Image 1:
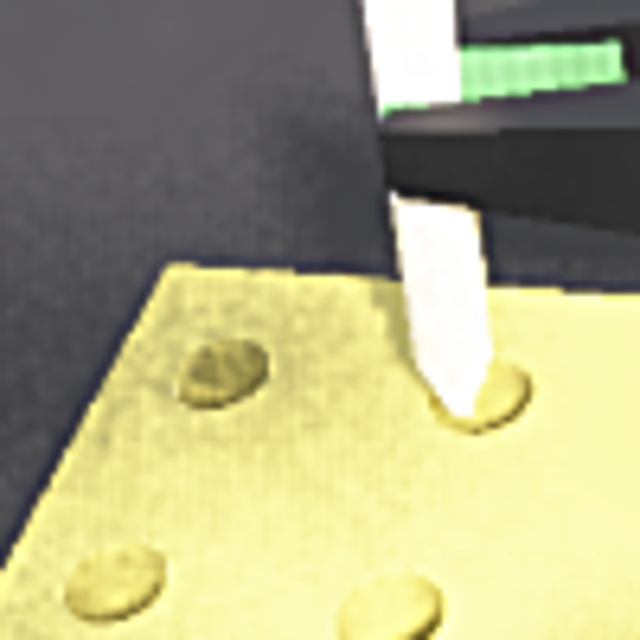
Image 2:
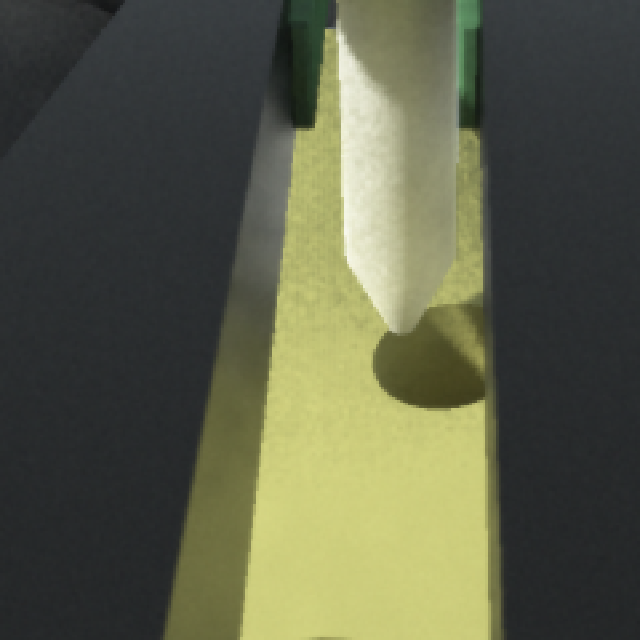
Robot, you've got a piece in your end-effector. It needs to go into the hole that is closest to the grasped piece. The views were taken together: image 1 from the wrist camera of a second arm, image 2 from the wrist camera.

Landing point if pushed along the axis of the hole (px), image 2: (404, 342)
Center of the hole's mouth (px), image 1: (481, 396)
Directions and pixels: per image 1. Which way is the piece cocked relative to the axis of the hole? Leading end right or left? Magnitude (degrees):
Left, 6°
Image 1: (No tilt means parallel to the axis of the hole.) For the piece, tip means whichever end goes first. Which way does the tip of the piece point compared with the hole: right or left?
Left
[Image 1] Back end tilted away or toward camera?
away
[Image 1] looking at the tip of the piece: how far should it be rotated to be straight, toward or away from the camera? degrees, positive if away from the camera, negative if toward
+5°
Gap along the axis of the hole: 2 mm
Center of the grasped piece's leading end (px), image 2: (402, 324)
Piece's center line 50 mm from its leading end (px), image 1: (407, 10)
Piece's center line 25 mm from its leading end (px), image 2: (397, 60)
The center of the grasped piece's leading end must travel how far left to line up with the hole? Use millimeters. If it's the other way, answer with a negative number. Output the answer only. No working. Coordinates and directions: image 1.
-3
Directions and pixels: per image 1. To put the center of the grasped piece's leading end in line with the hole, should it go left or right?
Right
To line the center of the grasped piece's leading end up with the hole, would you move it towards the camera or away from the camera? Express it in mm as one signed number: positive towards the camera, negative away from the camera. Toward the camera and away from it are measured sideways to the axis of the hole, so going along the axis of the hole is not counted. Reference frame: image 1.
-3
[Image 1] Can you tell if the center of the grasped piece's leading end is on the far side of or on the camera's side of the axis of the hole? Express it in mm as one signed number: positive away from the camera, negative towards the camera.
-3
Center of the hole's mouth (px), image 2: (447, 354)
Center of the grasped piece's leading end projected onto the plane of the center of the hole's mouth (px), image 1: (463, 419)
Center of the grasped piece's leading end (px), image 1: (460, 408)
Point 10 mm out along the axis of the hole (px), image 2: (432, 247)
